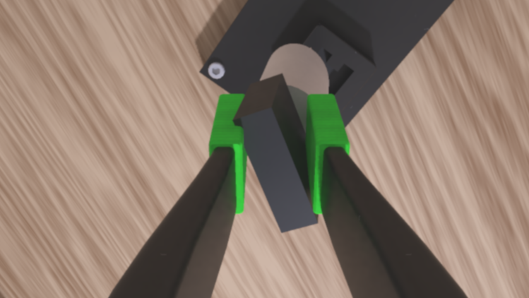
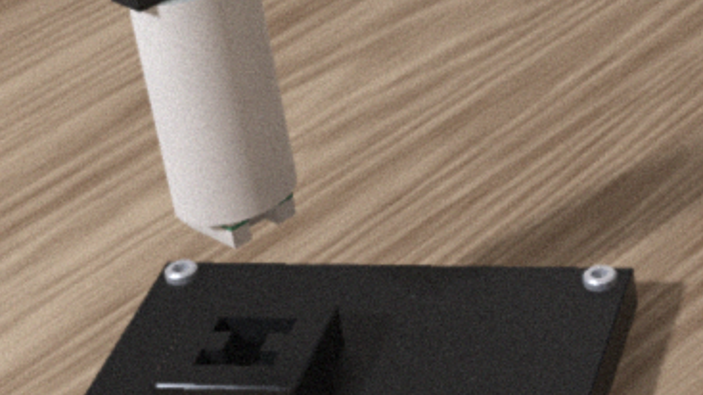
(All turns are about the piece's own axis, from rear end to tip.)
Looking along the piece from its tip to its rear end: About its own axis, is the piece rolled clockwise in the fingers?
yes
